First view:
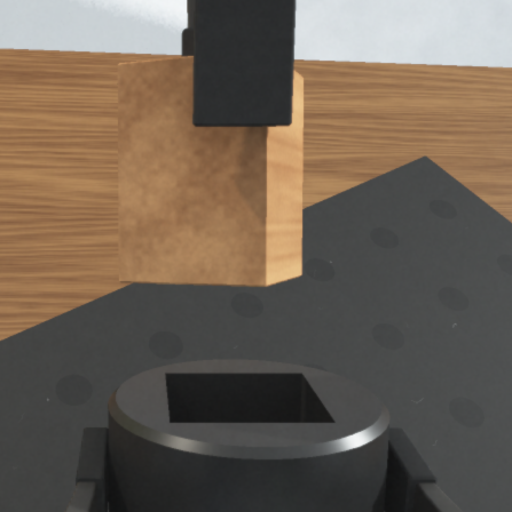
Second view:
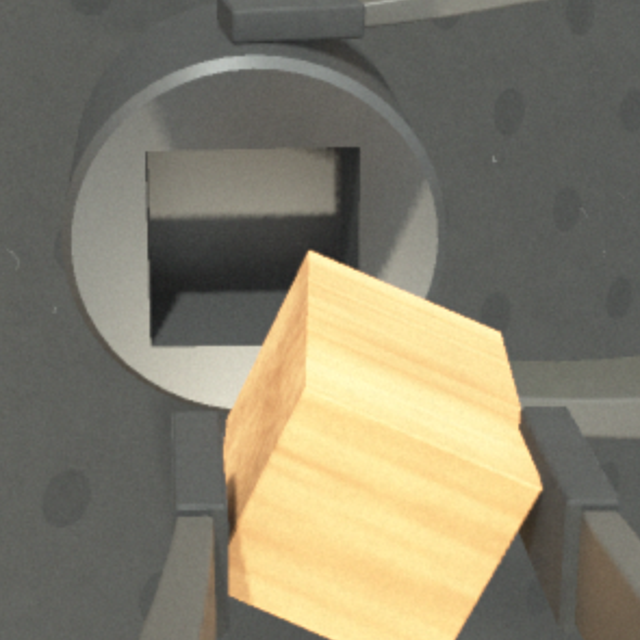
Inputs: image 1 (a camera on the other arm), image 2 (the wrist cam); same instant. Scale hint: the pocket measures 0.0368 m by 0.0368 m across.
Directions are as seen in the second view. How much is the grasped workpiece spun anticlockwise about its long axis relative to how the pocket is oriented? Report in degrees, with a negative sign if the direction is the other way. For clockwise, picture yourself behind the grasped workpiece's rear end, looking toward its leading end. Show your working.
Across its leading end, its midline runs from [267, 334] to [454, 415]
Matched to the pocket, that would run from [259, 371] to [464, 378]
So it's rolled about 24° clockwise
Final answer: -24
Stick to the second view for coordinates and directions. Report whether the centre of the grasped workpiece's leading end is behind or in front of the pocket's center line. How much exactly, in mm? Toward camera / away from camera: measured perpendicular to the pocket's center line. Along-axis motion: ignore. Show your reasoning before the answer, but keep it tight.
The second view: leading end at [360, 375], pocket at [253, 249]
The first view: leading end at [214, 279], pocket at [242, 395]
Let g be the gap along the axis, d the offset away from the second view's camera, and s the offset to the right in the second view
s ≈ 12.5 mm
In the second view it looks 21.7 mm out along the axis: 0.37 g + 0.93 d - 0.06 s = 21.7
In the first view it looks 24.9 mm out along the axis: 0.95 g - 0.11 d - 0.3 s = 24.9
Solving: g = 31.5 mm, d = 11.6 mm
Final answer: behind, 11.6 mm
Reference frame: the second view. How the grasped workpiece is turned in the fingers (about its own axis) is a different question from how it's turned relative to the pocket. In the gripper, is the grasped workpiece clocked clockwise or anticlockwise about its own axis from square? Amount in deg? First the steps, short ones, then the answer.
Across its leading end, its midline runs from [267, 334] to [454, 415]
Square in the fingers, that would run from [259, 371] to [464, 378]
So it's rolled about 24° clockwise
Final answer: clockwise, 24°
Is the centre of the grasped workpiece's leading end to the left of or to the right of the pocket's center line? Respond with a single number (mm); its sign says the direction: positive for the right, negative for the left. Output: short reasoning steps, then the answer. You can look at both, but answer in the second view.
Leading end at [360, 375], pocket at [253, 249]
Gap along the axis ≈ 31.7 mm
Pushed straight in, it lands at [337, 293]
Its miss has a component of 71.9 px to the right
Scale that way ≈ 5.73 px/mm
Offset = 71.9 / 5.73 = 12.5 mm
Final answer: 12.5
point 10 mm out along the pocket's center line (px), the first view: [243, 356]
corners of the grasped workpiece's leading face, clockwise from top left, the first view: [118, 282], [174, 273], [301, 276], [266, 287]
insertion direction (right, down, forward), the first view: [0.00, 0.98, 0.18]
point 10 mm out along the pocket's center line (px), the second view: [256, 271]
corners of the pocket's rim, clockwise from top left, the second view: [145, 151], [360, 146], [357, 343], [150, 347]
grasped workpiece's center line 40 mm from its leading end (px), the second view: [368, 516]
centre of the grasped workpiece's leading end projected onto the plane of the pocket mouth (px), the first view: [212, 416]
